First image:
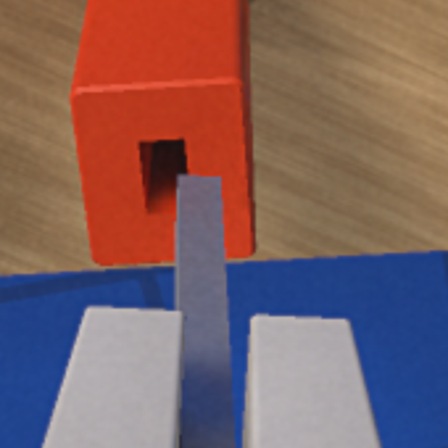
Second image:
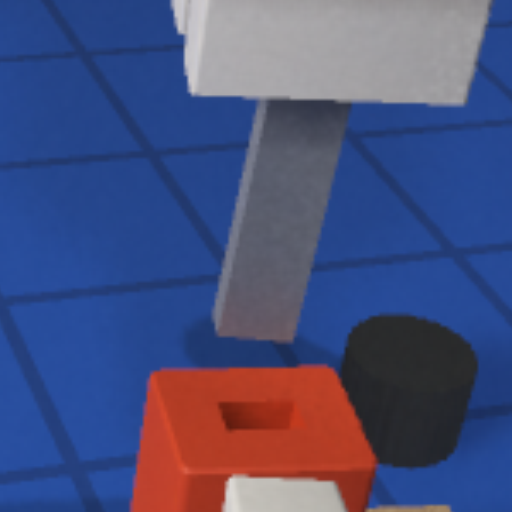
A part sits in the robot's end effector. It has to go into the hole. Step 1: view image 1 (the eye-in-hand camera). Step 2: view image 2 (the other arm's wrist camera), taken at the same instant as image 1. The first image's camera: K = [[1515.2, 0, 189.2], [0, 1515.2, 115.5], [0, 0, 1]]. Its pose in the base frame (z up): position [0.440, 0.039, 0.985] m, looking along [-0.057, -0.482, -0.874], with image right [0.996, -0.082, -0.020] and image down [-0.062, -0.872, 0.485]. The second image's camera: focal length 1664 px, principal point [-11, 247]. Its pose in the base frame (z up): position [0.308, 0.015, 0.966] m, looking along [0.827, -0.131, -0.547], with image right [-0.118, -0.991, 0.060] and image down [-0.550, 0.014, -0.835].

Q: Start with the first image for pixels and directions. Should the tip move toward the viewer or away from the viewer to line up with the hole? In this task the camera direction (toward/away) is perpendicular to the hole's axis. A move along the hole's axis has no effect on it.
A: Away

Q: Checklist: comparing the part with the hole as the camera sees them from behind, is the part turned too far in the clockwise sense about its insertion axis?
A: Yes

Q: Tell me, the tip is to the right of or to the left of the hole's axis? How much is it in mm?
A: 3.0 mm right

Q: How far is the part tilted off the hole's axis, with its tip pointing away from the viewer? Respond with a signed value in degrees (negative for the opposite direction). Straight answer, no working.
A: -3
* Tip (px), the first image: [197, 210]
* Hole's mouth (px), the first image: [165, 177]
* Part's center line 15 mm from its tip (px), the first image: [200, 322]
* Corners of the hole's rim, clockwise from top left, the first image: [137, 141], [184, 138], [192, 212], [146, 215]
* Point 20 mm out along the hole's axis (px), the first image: [156, 307]
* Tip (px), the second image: [252, 328]
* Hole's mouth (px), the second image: [261, 415]
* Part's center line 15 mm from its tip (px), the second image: [283, 191]
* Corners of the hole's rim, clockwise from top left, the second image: [216, 402], [295, 400], [306, 428], [227, 430]
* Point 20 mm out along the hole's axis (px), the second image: [294, 241]
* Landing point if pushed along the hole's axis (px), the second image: [240, 395]
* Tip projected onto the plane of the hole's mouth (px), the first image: [198, 163]

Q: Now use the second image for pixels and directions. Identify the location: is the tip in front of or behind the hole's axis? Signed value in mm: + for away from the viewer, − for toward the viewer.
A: 2.5

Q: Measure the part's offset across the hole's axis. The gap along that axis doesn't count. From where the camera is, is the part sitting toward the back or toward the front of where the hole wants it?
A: back
